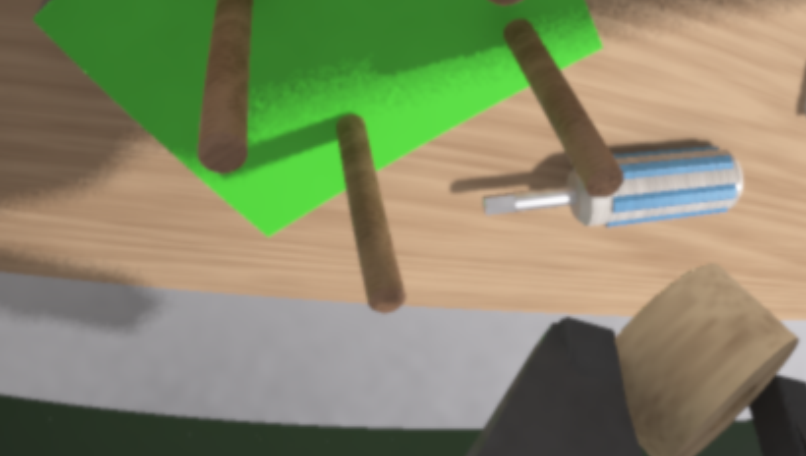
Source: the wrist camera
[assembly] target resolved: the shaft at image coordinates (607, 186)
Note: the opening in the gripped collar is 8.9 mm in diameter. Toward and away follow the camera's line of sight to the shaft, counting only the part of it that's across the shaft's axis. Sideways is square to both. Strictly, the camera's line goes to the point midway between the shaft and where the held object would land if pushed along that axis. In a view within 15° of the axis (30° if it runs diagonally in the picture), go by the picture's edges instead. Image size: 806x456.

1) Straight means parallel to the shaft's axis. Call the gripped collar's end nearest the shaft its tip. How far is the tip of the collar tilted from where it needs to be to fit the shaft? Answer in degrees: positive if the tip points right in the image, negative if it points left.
-16°
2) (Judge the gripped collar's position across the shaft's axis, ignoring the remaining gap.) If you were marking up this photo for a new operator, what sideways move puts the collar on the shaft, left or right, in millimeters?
Right, 4 mm
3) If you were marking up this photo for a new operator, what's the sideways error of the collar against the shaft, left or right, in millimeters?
Left, 4 mm
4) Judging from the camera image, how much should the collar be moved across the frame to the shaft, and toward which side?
4 mm toward the right
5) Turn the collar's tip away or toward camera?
away
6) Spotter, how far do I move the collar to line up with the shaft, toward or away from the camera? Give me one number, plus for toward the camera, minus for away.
-22 mm
